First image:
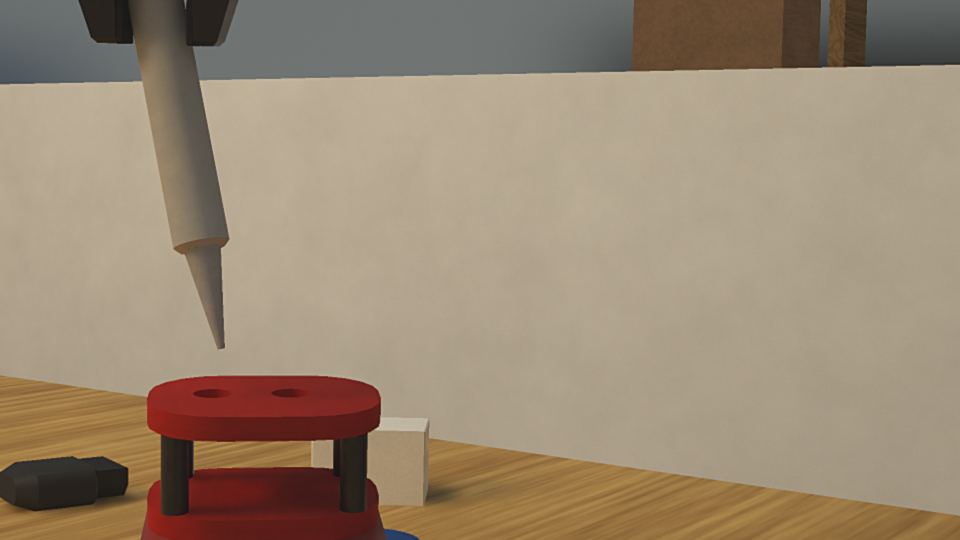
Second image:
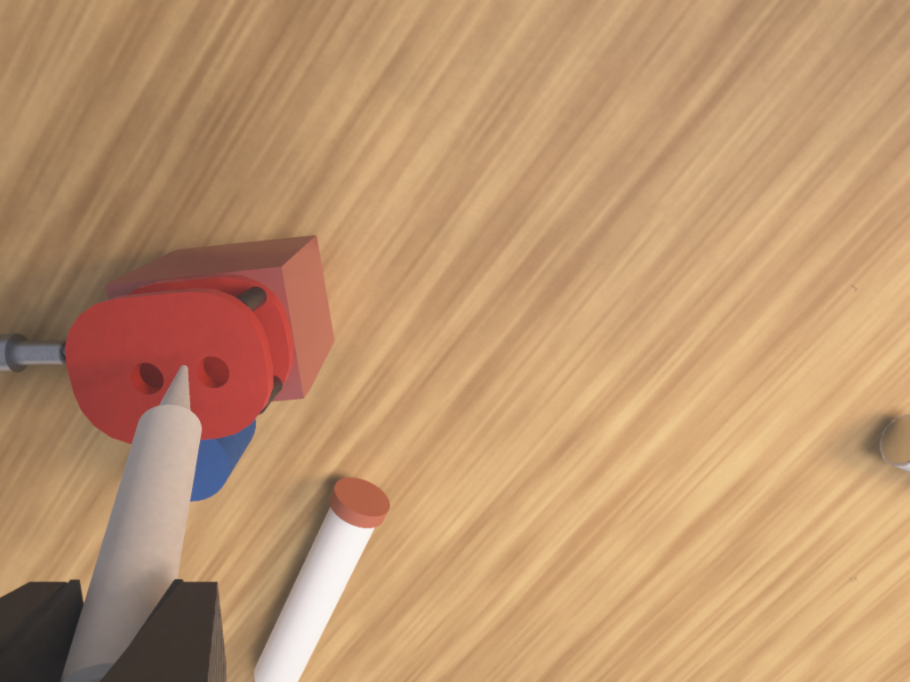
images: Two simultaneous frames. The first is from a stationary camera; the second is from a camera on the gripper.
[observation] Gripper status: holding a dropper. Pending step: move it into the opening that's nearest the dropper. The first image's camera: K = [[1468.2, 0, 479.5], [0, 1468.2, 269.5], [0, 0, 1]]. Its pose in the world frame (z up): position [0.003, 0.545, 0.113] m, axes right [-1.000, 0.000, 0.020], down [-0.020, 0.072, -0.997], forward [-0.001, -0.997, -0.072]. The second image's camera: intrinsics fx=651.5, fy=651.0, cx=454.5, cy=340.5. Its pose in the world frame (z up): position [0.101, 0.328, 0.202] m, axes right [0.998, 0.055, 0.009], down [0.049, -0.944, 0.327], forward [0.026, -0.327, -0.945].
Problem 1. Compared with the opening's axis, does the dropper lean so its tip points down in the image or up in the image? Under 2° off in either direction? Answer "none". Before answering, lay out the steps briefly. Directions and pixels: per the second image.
Tip at (184, 368)
50 mm back along its center line: (138, 563)
If it were straight, that would be at (27, 483)
The difference has a component of 93.8 px down in the image
At about 6.81 px/mm, that's 93.8 / 6.81 = 13.8 mm
Its back end leans asin(13.8 / 50) = 16° that way, so its tip points up in the image
Final answer: up
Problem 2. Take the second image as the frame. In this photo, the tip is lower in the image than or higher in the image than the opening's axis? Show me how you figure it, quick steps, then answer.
Tip at (184, 368), opening at (212, 372)
Gap along the axis ≈ 9.4 mm
Pushed straight in, it lands at (201, 355)
Its miss has a component of 17.4 px up in the image
Scale that way ≈ 4.44 px/mm
Offset = 17.4 / 4.44 = 3.9 mm
Final answer: higher
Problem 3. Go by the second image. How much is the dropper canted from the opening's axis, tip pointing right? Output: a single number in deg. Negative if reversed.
-13
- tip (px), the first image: (221, 348)
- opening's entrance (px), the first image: (212, 393)
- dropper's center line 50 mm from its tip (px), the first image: (172, 89)
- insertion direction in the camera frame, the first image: [-0.03, 0.99, 0.15]
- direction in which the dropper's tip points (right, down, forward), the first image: [0.21, 0.97, -0.12]
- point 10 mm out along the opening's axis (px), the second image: (194, 387)
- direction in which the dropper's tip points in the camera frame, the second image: [-0.22, -0.51, 0.83]
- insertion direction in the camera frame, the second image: [0.00, -0.26, 0.97]
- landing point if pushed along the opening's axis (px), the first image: (220, 398)
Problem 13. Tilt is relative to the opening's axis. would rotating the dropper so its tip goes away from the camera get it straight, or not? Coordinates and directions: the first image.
yes
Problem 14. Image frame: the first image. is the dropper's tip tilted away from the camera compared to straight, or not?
no
